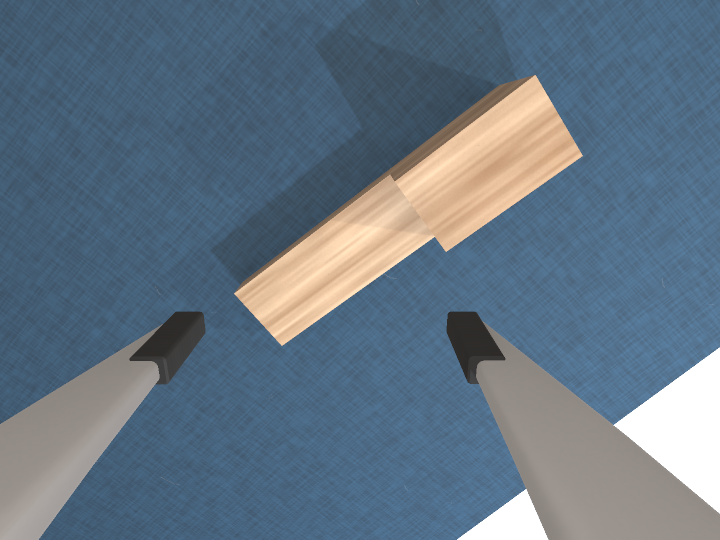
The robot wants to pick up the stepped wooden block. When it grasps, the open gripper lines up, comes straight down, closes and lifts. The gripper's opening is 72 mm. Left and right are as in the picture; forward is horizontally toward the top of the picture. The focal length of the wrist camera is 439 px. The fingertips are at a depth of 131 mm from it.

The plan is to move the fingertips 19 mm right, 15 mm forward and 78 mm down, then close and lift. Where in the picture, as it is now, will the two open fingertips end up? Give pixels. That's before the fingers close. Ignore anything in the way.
[299, 218] and [457, 218]

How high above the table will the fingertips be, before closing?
32 mm

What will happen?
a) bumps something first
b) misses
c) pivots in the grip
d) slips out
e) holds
a

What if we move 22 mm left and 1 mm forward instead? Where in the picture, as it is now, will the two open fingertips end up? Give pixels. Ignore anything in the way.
[129, 320] and [371, 319]

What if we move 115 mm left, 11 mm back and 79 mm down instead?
[19, 273] and [171, 273]

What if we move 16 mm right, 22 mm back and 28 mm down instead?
[279, 344] and [470, 344]

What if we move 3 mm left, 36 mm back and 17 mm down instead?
[223, 393] and [423, 393]

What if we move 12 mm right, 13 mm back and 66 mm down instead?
[284, 287] and [444, 287]

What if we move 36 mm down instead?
[237, 281] and [428, 281]

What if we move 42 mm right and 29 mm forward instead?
[345, 226] and [604, 226]
